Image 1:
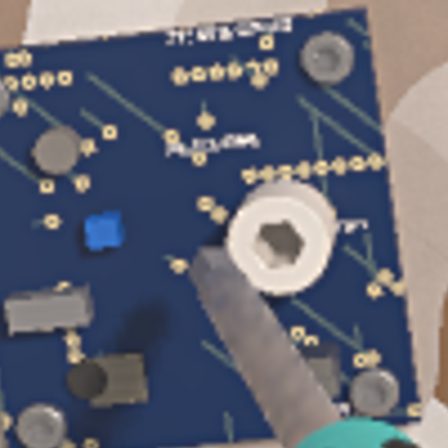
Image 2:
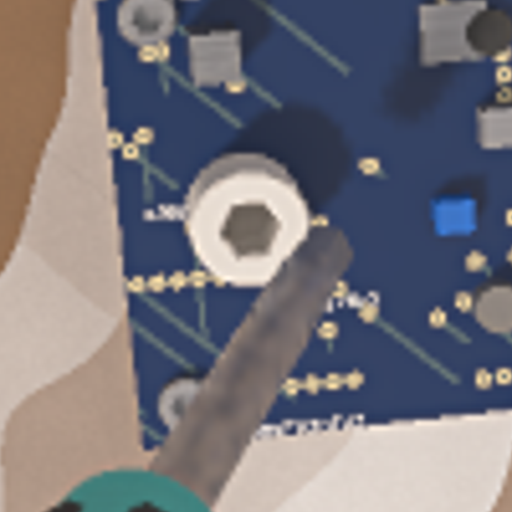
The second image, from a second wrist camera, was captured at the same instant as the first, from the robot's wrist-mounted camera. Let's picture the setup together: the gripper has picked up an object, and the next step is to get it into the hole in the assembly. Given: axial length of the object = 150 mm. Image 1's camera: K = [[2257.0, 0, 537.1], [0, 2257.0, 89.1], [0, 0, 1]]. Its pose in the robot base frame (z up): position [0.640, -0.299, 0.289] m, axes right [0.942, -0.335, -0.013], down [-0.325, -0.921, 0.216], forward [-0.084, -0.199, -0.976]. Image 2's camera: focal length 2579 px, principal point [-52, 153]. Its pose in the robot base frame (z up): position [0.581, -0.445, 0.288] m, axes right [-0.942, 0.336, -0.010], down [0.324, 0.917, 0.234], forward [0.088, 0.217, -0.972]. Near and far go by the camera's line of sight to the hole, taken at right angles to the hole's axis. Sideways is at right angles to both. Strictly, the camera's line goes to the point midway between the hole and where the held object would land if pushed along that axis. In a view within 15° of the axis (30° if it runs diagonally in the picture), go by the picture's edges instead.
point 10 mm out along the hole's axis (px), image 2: [261, 253]
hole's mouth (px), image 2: [251, 229]
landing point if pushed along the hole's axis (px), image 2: [314, 227]
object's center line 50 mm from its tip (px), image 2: [226, 412]
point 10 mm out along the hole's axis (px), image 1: [267, 269]
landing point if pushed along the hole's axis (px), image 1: [223, 248]
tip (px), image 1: [212, 269]
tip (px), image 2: [325, 249]
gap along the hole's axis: 9.3 mm
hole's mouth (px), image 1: [277, 246]

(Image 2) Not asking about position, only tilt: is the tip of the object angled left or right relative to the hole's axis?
right

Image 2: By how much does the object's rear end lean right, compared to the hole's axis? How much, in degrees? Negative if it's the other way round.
-16.7

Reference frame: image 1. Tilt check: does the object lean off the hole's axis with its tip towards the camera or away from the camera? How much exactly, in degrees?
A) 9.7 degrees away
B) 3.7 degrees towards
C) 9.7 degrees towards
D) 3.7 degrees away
A
